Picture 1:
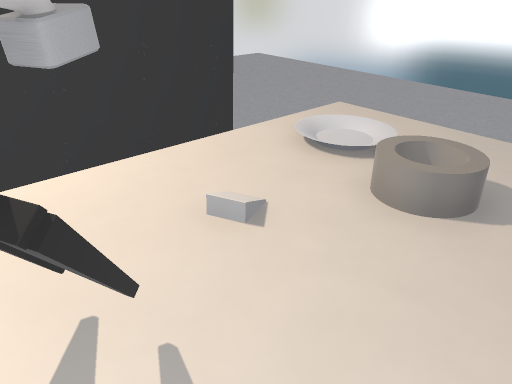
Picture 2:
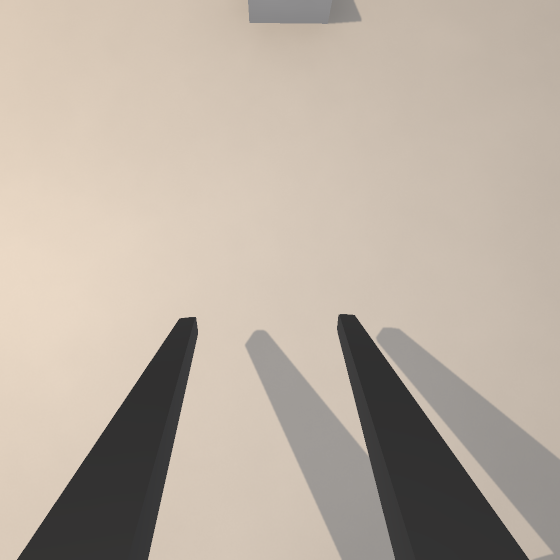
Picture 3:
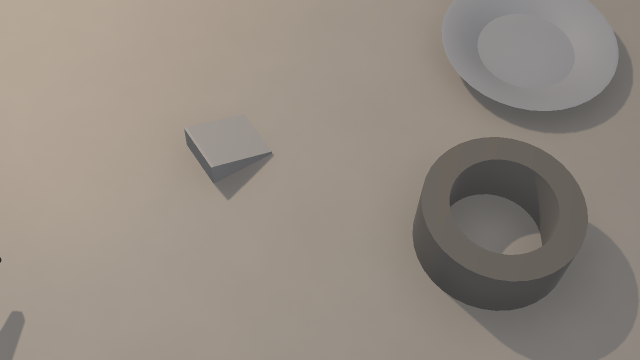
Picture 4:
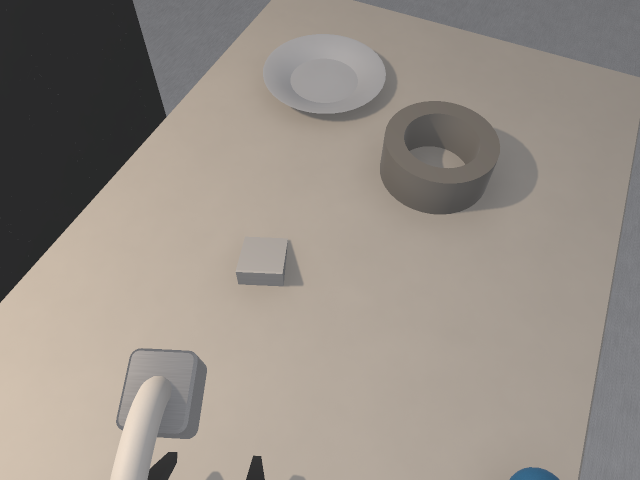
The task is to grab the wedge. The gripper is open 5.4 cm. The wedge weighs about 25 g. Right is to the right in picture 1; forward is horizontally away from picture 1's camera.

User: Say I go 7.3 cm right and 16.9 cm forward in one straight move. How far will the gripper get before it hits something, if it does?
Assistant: All the way
